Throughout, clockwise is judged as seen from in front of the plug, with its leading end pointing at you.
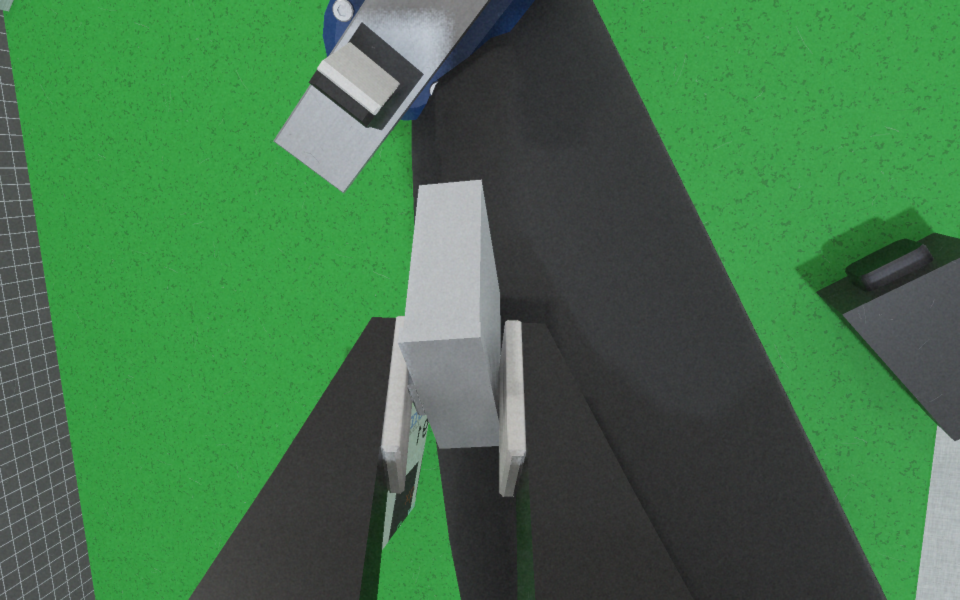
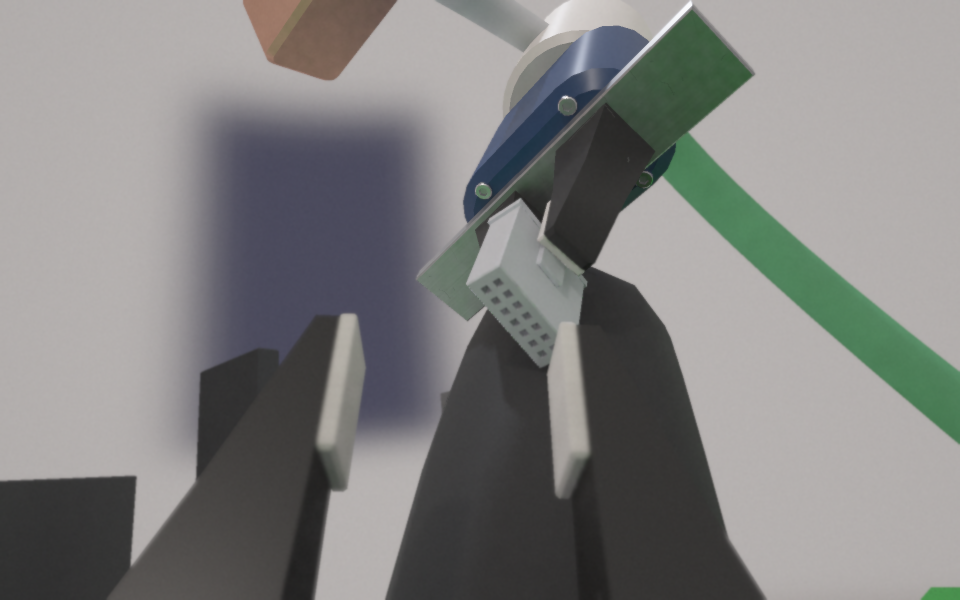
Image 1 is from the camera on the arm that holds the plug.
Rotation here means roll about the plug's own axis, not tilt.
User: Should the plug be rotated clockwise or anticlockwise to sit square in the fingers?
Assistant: anticlockwise
